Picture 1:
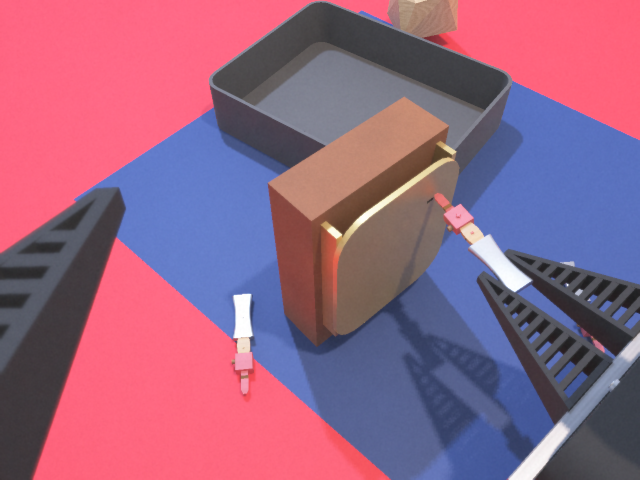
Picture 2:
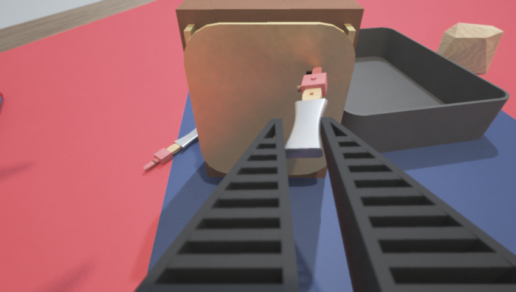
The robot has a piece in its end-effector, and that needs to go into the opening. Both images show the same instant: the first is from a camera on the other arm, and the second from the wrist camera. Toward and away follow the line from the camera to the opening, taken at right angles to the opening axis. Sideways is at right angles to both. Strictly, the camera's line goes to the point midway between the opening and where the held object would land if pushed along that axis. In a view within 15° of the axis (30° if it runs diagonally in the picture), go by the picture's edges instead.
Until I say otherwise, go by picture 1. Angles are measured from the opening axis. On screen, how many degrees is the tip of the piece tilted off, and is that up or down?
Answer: 10°, up
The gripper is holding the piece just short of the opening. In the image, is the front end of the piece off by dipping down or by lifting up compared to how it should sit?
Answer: up
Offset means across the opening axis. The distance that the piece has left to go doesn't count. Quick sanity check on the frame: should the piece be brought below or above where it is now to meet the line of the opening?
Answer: Below
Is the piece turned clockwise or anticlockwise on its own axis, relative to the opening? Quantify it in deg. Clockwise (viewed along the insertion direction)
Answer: Hard to tell from this view: somewhere between 13° clockwise and 19° anticlockwise. I'd look again from closer, or from another side.
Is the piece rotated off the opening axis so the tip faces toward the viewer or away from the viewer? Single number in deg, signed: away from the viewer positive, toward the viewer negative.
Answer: 8
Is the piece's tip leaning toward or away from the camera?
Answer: It's leaning away from the camera.
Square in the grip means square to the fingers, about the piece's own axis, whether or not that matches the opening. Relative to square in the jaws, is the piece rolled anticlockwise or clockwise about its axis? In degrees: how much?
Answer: Unclear from this view: somewhere between 13° clockwise and 18° anticlockwise. I'd look again from closer, or from another side.
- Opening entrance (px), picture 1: (430, 200)
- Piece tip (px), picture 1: (435, 194)
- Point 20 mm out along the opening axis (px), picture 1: (463, 224)
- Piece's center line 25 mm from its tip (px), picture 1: (468, 231)
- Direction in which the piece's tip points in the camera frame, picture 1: [-0.48, -0.69, 0.54]
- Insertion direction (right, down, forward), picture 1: [-0.66, -0.59, 0.46]
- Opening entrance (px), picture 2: (310, 72)
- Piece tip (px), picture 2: (317, 67)
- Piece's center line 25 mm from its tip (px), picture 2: (312, 94)
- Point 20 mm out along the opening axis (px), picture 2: (317, 94)
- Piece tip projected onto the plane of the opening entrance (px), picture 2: (317, 67)
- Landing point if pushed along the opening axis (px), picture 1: (434, 193)
